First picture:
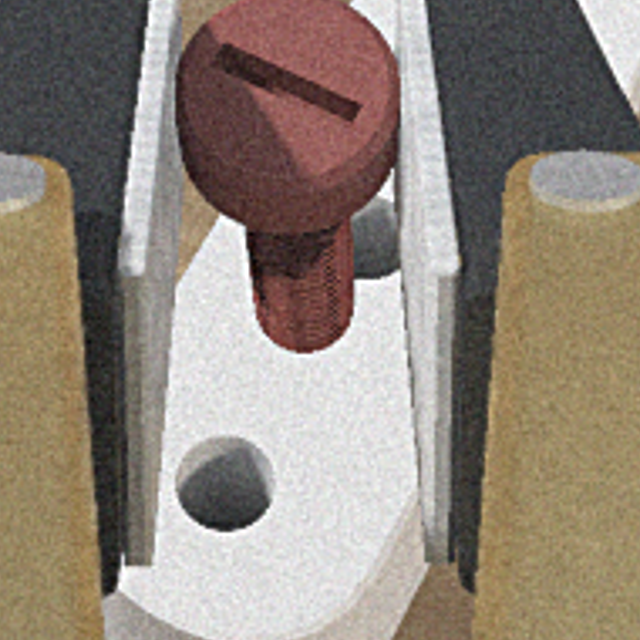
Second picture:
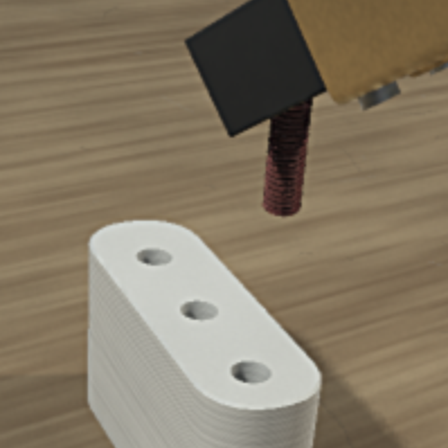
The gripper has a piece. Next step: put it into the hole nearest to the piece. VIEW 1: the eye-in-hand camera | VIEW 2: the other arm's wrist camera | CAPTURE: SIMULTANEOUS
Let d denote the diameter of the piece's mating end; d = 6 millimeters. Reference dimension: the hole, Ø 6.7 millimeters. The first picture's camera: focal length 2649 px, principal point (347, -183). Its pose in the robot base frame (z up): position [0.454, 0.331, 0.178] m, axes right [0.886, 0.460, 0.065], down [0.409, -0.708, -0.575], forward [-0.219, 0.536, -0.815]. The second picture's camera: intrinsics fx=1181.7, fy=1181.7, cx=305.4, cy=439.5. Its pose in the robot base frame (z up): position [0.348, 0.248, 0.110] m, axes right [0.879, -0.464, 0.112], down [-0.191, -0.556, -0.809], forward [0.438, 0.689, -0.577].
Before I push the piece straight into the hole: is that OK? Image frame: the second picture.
Not yet. Tilt the piece's back end 5.5 degrees away from the camera, pivoting on its lower end. Move the piece 2.1 mm left and 3.3 mm towards the camera. Then slide it straight in.
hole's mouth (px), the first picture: (225, 483)
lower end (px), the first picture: (305, 307)
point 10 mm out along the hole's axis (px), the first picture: (229, 425)
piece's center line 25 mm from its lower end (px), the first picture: (289, 119)
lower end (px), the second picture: (281, 207)
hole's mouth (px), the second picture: (250, 372)
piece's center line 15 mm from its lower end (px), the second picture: (290, 115)
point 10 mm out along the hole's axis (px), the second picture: (256, 318)
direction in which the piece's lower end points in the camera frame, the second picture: [-0.10, 0.75, 0.65]
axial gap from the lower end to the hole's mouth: 27.7 mm
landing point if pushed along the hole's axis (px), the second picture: (264, 362)
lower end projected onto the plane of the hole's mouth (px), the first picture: (283, 483)

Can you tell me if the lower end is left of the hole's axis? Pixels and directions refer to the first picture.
no

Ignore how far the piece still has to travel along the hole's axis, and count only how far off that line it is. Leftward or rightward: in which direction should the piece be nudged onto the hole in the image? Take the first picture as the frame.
Leftward

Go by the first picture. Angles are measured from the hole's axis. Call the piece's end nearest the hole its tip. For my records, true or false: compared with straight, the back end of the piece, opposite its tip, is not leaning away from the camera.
True

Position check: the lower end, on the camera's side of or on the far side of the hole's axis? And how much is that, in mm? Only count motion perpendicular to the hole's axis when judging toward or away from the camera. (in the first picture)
far side, 0.4 mm
